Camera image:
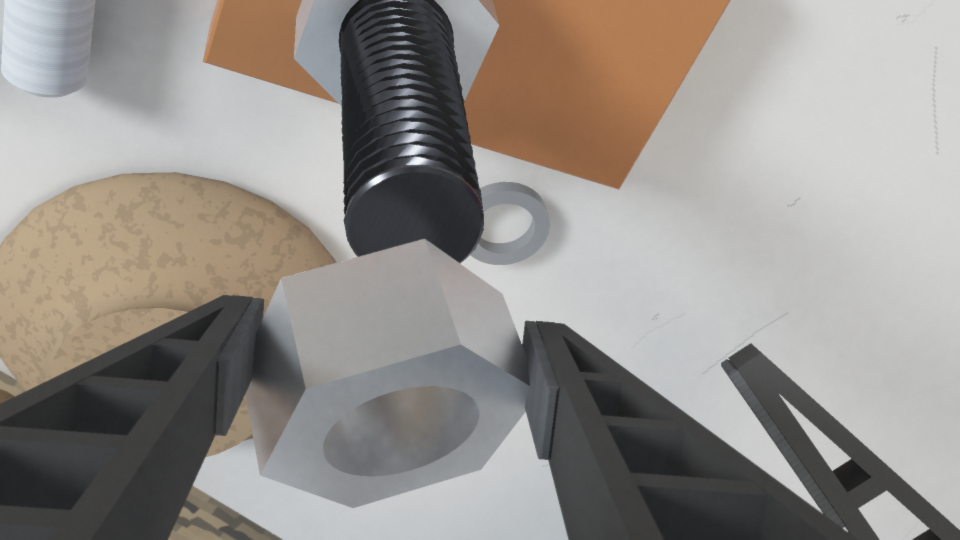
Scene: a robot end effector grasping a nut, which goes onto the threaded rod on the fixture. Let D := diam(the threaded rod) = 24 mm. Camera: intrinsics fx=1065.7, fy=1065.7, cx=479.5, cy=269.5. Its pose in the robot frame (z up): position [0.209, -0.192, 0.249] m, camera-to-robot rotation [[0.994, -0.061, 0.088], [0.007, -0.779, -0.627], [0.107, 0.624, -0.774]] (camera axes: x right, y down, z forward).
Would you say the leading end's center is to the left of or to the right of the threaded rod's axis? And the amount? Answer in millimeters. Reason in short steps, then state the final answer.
Leading end at [372, 328], threaded rod at [415, 227]
Gap along the axis ≈ 10.2 mm
Pushed straight on, it lands at [371, 289]
Its miss has a component of 48.3 px to the left
Scale that way ≈ 5.96 px/mm
Offset = 48.3 / 5.96 = 8.1 mm
So: 8.1 mm left

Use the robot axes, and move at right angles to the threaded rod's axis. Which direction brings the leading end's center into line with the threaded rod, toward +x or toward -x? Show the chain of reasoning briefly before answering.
Move to the right ≈ 8.1 mm, along [1.00, 0.01, 0.00]
Move further from the camera ≈ -12.5 mm, along [0.01, -1.00, 0.00]
x: 8.1 × 1.0 + -12.5 × 0.01 = 8.0 mm
So: +x

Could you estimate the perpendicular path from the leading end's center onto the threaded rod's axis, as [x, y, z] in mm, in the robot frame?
[8.0, 12.6, 0.0]

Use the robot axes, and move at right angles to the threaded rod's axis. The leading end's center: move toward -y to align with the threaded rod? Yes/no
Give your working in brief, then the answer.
Move to the right ≈ 8.1 mm, along [1.00, 0.01, 0.00]
Move further from the camera ≈ -12.5 mm, along [0.01, -1.00, 0.00]
y: 8.1 × 0.01 + -12.5 × -1.0 = 12.6 mm
So: no

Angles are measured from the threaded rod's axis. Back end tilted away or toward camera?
away

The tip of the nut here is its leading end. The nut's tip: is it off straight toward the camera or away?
Toward, by 12°.

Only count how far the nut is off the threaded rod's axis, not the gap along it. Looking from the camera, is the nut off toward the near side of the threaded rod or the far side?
Far side

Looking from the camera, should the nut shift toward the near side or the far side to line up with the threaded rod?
Near side

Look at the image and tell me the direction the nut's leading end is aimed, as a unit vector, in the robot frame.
[-0.18, 0.21, -0.96]

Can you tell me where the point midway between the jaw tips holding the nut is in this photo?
[393, 340]

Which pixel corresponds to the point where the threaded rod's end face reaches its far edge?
[417, 278]

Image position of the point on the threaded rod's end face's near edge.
[412, 172]

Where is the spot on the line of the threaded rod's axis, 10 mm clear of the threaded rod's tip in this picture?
[419, 265]

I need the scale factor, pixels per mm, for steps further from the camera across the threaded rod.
4.9

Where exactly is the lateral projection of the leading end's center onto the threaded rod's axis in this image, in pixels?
[419, 265]

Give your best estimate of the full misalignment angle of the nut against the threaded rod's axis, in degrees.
16
